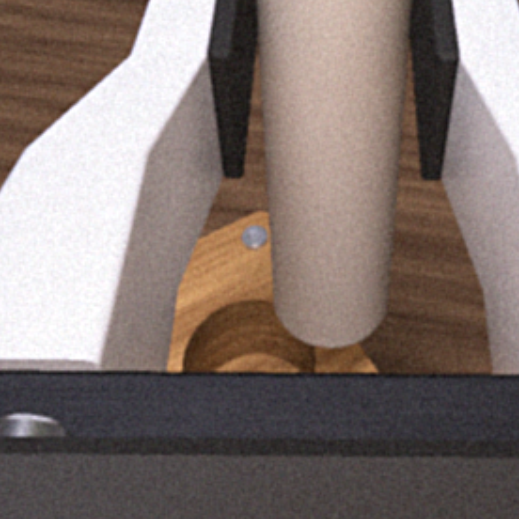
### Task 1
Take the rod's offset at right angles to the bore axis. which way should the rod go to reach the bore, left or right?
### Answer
left
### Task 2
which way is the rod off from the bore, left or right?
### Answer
right
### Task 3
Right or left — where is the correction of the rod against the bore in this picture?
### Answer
Left
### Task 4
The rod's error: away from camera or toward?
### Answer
Away from the camera.
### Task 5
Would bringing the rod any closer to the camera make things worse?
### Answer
No
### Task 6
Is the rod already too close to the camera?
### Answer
No
